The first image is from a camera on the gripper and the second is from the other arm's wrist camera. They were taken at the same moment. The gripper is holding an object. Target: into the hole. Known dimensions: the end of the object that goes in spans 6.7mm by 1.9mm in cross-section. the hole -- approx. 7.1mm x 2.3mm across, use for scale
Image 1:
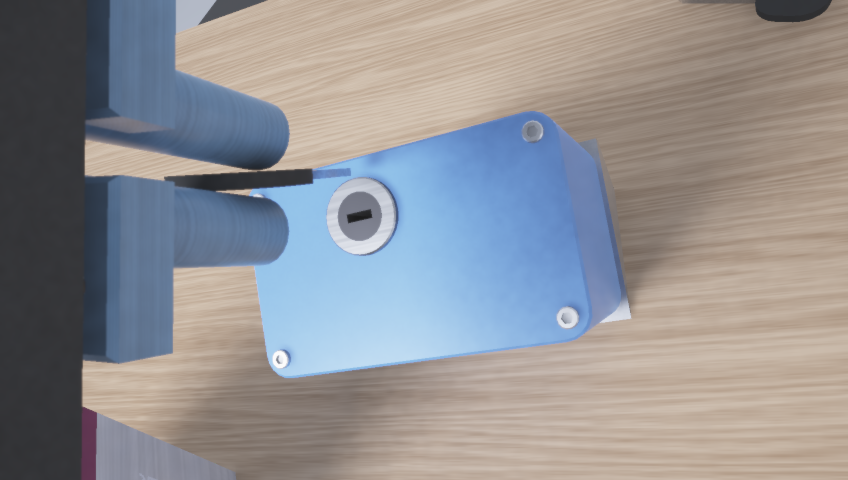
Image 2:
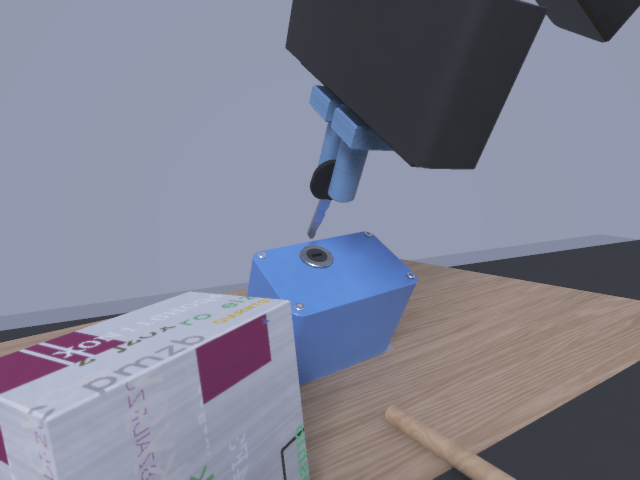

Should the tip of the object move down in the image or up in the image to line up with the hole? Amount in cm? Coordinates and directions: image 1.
Down, 1.0 cm
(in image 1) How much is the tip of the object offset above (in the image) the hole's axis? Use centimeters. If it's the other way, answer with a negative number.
+1.0
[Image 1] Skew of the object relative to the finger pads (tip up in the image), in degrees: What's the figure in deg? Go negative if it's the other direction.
+9
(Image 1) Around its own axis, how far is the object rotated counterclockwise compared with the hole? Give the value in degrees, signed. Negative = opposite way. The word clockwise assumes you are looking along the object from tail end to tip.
-11
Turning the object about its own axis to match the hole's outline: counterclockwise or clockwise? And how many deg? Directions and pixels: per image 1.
Counterclockwise, 11 degrees
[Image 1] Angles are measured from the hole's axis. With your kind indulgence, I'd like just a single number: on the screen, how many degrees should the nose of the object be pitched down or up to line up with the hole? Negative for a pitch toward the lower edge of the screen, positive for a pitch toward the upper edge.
-8°
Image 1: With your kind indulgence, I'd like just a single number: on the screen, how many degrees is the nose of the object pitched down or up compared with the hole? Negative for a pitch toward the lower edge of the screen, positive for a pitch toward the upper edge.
+8°
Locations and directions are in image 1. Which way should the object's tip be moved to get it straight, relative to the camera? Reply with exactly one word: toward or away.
toward
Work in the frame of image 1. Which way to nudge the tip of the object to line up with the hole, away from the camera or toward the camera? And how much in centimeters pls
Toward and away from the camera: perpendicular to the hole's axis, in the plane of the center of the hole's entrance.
Toward, 0.3 cm
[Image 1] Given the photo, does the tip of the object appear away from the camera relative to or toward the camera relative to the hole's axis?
Away
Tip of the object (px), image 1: [347, 172]
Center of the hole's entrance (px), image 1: [359, 216]
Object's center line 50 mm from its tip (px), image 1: [217, 181]
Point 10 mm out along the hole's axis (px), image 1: [339, 214]
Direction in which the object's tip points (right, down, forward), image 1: [0.35, -0.13, 0.93]
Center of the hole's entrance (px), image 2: [317, 255]
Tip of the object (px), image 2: [311, 237]
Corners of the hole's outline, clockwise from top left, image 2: [310, 255], [321, 252], [323, 255], [312, 257]
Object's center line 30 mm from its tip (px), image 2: [326, 199]
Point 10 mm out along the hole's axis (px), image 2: [320, 241]
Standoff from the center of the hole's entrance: 0.5 cm
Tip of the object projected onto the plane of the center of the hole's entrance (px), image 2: [309, 244]
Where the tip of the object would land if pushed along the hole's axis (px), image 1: [356, 174]
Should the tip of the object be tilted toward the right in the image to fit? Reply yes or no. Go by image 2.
yes
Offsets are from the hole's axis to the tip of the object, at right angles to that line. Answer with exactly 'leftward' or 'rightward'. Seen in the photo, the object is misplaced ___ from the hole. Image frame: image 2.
leftward
